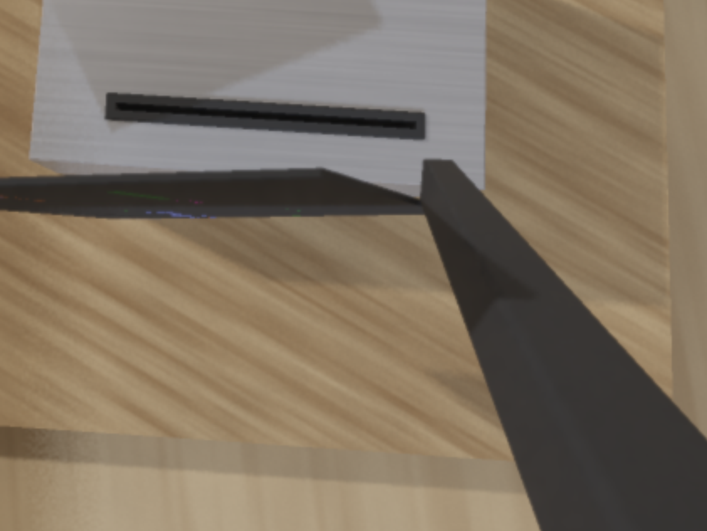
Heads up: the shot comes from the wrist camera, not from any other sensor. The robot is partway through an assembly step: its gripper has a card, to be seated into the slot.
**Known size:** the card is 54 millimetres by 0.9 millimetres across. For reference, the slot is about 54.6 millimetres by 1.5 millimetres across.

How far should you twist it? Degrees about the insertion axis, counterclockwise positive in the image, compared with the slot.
-4
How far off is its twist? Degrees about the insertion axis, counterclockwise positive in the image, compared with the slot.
+4
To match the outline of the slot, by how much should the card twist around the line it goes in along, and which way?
Clockwise, 4°.
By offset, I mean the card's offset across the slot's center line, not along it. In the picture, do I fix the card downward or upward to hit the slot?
Fix it upward in the picture.
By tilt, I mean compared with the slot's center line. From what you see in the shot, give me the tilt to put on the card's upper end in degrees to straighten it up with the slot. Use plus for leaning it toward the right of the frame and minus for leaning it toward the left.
20°
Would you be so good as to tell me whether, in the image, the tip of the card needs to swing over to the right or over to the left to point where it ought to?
It needs to swing 20° over to the left.
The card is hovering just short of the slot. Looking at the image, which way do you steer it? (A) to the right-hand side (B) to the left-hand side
A
